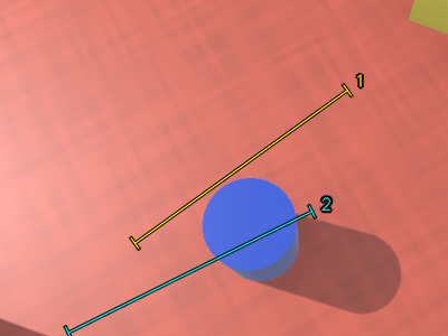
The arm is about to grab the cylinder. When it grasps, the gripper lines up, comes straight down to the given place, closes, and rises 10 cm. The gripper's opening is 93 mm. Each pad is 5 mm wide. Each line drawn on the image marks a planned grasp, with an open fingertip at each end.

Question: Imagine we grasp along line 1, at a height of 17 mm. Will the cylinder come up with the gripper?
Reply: No
